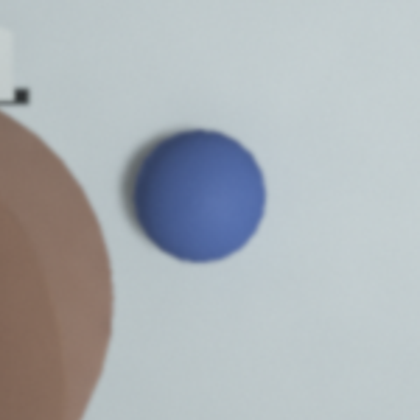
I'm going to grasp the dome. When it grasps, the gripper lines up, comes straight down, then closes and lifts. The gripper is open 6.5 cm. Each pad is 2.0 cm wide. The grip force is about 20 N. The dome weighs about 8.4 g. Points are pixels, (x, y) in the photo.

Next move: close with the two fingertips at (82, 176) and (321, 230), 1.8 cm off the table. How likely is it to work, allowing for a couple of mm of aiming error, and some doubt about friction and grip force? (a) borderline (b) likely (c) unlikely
c
